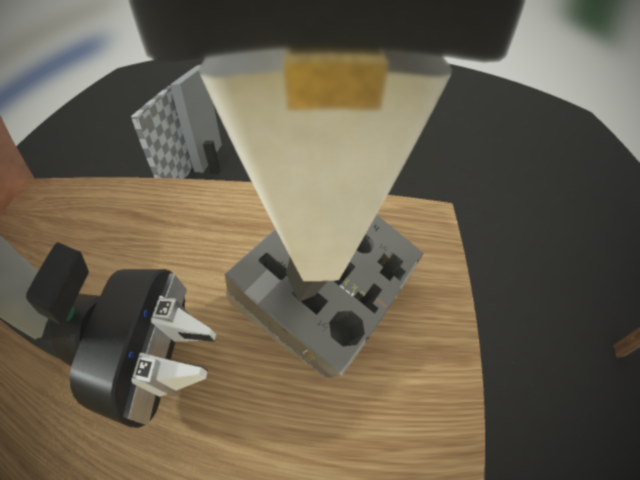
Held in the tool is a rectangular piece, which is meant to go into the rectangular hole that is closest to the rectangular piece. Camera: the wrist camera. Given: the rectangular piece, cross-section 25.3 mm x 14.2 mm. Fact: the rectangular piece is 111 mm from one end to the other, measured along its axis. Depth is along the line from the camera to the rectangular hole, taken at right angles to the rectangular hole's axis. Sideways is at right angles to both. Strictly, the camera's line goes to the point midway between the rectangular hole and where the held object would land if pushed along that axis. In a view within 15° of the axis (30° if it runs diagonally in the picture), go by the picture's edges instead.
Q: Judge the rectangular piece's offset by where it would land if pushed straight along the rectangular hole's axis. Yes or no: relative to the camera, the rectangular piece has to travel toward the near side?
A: Yes
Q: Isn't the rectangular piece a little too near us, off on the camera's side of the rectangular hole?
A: No
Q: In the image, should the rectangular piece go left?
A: No
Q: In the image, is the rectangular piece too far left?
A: Yes
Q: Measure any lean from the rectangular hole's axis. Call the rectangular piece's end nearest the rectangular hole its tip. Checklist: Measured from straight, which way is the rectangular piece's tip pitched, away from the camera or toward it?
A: The tip is pitched 9° away from the camera.
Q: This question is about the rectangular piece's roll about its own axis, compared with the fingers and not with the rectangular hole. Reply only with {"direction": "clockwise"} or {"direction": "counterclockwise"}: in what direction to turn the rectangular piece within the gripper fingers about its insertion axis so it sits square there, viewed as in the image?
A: {"direction": "clockwise"}
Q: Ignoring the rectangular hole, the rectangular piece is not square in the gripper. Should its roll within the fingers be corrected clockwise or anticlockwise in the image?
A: Clockwise
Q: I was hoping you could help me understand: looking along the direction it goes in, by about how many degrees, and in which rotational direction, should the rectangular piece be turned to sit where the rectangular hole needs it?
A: 26° counterclockwise
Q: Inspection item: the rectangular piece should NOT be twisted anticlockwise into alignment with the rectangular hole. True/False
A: False
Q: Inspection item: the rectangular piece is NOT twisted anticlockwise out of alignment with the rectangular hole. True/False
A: True
